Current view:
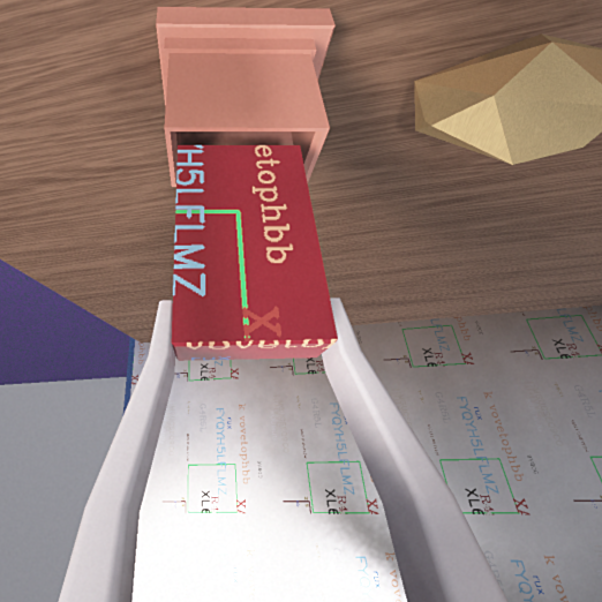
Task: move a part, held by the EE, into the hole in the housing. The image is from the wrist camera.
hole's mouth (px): (243, 160)
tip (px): (236, 162)
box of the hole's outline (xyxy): [175, 135, 316, 181]
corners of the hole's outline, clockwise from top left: (175, 135), (316, 135), (299, 181), (179, 181)
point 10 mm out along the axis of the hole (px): (244, 179)
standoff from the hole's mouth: 2 mm
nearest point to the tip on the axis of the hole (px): (243, 164)
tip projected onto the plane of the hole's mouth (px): (236, 158)
